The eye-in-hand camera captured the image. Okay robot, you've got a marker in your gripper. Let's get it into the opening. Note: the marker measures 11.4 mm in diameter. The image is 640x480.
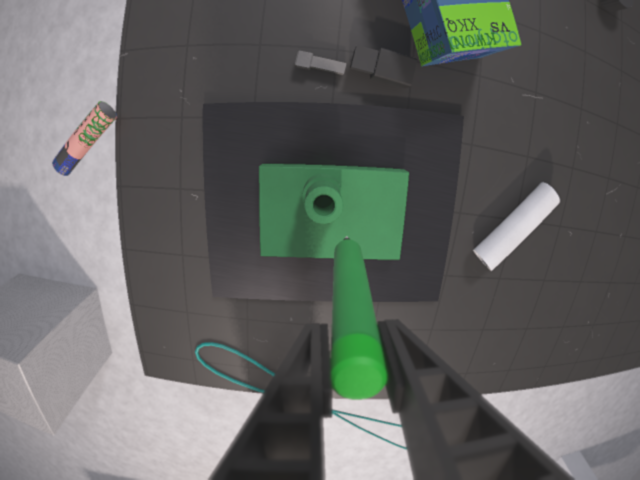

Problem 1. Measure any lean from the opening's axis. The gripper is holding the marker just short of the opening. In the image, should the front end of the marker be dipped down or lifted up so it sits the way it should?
up
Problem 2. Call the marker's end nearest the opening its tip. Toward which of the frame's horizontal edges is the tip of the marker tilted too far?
Toward the bottom edge
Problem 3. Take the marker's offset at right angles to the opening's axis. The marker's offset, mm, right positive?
10 mm
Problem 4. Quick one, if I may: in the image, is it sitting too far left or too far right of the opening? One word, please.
right
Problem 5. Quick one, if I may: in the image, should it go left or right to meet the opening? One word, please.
left
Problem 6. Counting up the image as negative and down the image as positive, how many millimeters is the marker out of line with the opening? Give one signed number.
+6 mm
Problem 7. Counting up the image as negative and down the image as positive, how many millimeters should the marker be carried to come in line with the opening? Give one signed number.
-6 mm
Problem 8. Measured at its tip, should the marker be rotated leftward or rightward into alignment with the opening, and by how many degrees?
Leftward, 4°
